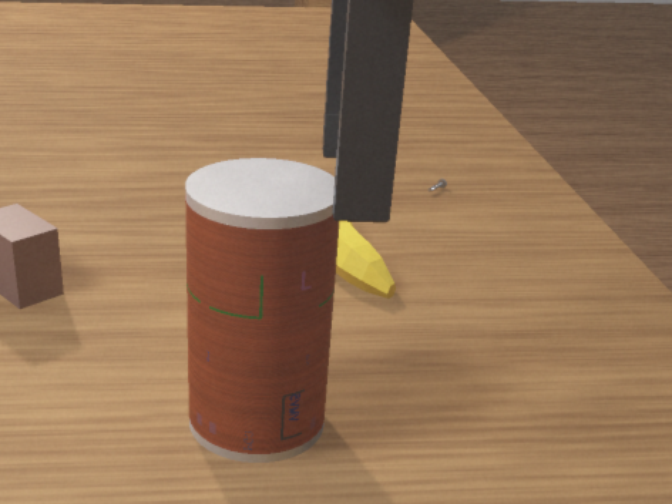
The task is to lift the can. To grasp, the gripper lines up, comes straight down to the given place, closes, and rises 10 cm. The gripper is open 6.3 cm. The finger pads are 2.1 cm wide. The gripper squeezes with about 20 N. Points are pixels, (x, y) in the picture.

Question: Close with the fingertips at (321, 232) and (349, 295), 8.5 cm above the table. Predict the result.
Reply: It slips out as the fingers close.
